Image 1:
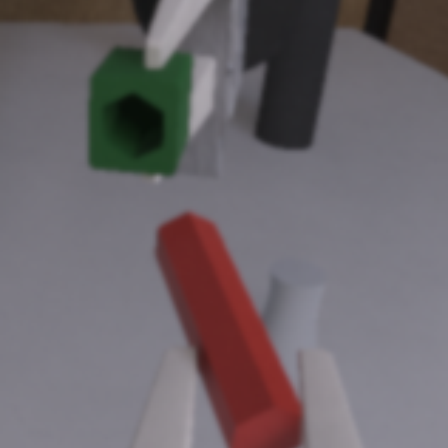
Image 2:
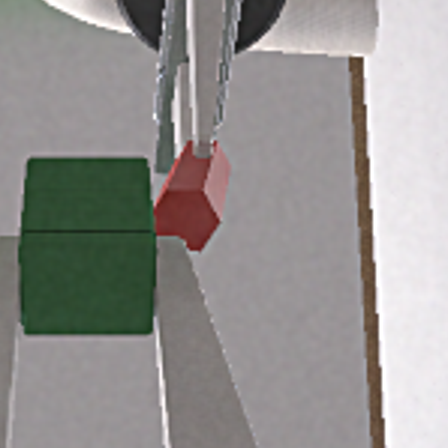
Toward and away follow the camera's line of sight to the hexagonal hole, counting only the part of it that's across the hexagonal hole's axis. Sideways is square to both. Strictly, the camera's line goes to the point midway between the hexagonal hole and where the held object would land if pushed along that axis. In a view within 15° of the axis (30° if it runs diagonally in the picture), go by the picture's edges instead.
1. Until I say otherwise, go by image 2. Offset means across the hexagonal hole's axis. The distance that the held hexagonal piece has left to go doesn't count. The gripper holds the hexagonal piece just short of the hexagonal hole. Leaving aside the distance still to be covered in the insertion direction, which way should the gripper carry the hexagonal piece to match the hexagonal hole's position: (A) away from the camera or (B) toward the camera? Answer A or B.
B
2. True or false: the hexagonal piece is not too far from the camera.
False
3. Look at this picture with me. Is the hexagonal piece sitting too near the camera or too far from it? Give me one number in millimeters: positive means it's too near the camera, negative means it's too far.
-16.8 mm
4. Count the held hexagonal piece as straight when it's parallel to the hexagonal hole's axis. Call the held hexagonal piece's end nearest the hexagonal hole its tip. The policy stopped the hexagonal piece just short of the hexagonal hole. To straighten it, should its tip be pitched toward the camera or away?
Its tip should be pitched away from the camera.
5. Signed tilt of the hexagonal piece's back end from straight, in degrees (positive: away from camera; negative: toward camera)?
+23°
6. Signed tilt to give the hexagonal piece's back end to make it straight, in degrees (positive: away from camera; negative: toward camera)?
-23°
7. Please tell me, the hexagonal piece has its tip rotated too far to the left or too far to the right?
Too far to the left.
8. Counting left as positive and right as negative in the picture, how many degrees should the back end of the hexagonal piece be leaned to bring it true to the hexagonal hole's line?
8°
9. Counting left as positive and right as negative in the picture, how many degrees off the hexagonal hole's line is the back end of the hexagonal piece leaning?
-8°
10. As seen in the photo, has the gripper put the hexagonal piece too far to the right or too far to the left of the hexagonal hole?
It has put it too far to the right.
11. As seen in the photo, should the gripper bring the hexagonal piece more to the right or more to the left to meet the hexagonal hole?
It should bring it more to the left.
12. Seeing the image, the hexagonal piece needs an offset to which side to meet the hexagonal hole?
The left
